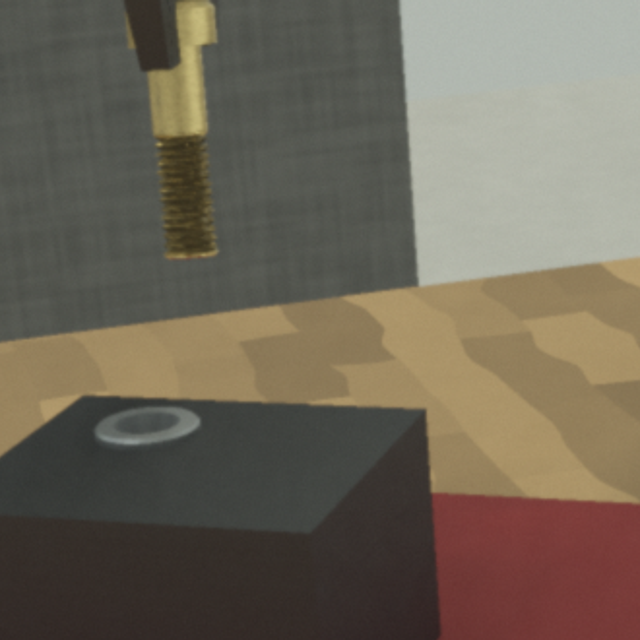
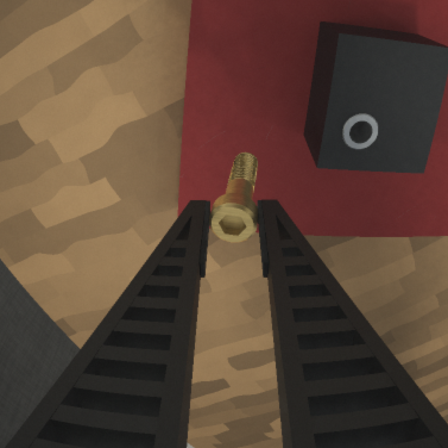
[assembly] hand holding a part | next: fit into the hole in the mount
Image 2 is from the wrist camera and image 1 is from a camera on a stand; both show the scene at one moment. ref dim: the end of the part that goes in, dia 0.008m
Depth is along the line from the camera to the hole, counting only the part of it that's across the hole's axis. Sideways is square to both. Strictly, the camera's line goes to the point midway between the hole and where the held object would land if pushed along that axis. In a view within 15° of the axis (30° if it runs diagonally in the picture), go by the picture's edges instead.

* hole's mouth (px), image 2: (361, 132)
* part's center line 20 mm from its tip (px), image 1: (178, 113)
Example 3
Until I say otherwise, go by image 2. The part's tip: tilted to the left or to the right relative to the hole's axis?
right
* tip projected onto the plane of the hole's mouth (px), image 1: (199, 329)
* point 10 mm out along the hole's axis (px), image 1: (138, 348)
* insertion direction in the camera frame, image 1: [0.06, 0.92, 0.39]
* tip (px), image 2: (246, 162)
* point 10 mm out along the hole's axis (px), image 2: (369, 143)
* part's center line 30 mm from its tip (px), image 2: (235, 213)
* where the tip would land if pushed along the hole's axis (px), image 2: (245, 148)
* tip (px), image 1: (191, 255)
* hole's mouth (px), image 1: (146, 422)
